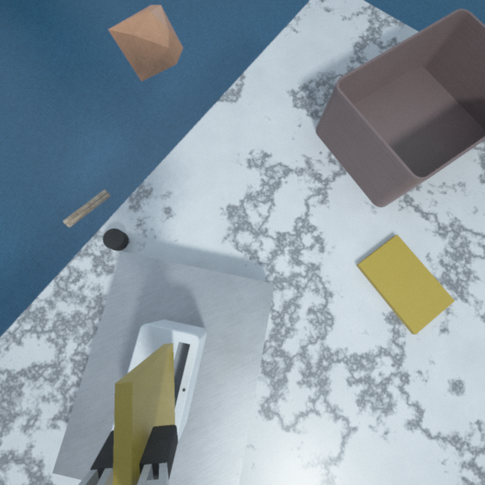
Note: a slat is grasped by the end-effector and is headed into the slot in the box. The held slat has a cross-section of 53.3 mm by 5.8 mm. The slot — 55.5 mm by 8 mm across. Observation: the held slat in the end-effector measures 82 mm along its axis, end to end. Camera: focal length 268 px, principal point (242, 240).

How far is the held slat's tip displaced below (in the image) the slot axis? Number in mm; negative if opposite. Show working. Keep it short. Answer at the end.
Leading end at (169, 389), slot at (173, 387)
Gap along the axis ≈ 9.2 mm
Pushed straight in, it lands at (173, 384)
Its miss has a component of 3.0 px up in the image
Scale that way ≈ 1.7 px/mm
Offset = 3.0 / 1.7 = 1.8 mm
Final answer: -1.8
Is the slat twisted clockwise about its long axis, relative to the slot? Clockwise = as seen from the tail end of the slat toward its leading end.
no
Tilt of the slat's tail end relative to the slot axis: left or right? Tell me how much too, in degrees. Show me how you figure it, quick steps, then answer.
Leading end at (169, 389)
50 mm back along its center line: (148, 427)
If it were straight, that would be at (141, 425)
The difference has a component of 7.5 px right
At about 2.33 px/mm, that's 7.5 / 2.33 = 3.2 mm
Its tail end leans asin(3.2 / 50) = 4° that way, so its leading end points left
Final answer: right, 4°
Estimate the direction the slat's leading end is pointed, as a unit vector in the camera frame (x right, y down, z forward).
[-0.08, 0.21, 0.97]
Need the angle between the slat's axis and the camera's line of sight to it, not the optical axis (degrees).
19°
